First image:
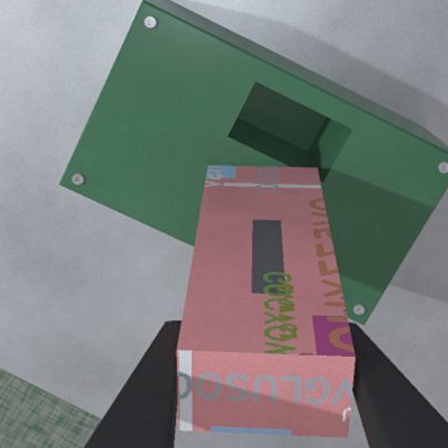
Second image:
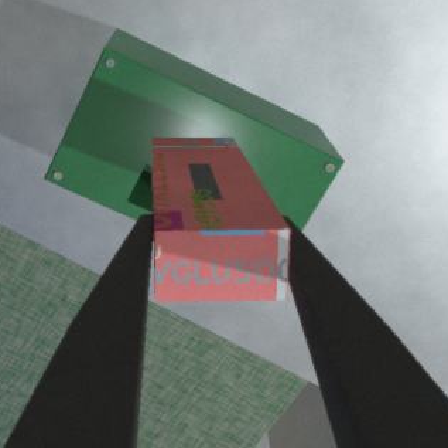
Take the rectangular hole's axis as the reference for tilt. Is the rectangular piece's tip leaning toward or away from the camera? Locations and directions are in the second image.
It's leaning away from the camera.

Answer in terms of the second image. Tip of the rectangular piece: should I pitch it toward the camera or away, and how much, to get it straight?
Toward, 6°

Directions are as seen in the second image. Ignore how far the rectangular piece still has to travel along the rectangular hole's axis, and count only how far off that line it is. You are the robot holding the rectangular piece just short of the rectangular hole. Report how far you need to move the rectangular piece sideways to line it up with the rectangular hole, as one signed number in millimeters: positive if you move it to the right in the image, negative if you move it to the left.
-10.1 mm

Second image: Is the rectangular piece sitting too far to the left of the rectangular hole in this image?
No

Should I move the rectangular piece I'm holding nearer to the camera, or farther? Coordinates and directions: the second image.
I should move it farther.

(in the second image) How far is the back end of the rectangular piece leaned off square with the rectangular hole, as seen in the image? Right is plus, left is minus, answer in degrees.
3°

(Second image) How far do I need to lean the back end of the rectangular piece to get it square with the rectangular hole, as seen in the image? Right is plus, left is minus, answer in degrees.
-3°

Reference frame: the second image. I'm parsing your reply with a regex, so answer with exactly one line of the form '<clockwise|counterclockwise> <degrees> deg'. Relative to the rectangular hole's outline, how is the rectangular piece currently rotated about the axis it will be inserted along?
counterclockwise 26 deg

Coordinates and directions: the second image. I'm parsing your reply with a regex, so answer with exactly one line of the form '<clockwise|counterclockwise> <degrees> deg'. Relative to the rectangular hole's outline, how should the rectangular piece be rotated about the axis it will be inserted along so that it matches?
clockwise 26 deg

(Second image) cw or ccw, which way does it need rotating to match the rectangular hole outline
cw
